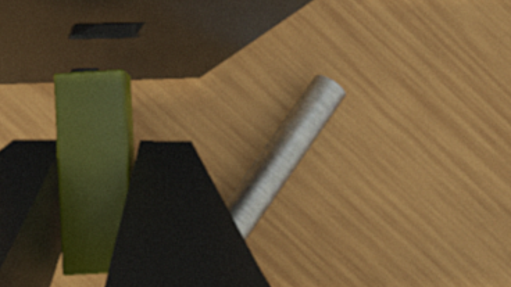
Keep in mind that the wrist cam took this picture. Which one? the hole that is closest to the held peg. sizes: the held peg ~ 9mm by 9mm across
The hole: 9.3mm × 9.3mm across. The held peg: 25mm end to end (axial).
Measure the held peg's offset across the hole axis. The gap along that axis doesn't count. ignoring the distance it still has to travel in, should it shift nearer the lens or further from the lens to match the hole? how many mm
further from the lens, 1 mm
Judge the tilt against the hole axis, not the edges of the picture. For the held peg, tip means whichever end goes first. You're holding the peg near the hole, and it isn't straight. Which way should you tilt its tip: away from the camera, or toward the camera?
away
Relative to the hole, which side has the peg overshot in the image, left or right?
Left
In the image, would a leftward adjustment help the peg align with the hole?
No
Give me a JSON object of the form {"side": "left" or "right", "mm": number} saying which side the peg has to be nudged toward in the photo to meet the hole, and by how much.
{"side": "right", "mm": 2}
